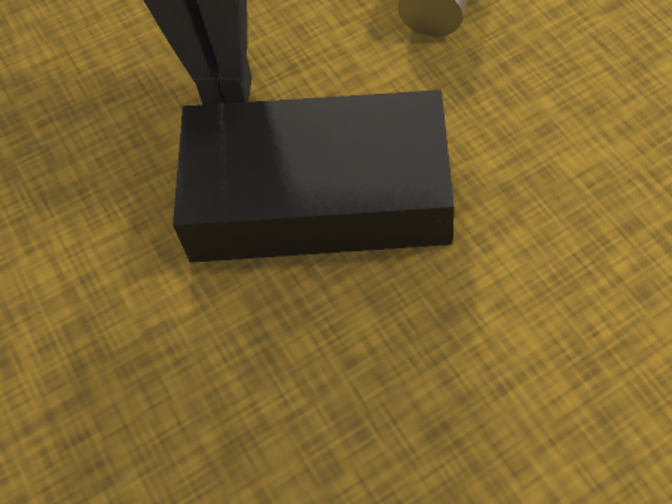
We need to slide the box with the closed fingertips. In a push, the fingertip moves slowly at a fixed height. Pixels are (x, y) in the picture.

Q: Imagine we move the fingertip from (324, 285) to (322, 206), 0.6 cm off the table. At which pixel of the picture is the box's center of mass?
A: (317, 175)

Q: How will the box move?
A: It slides along with almost no turn.
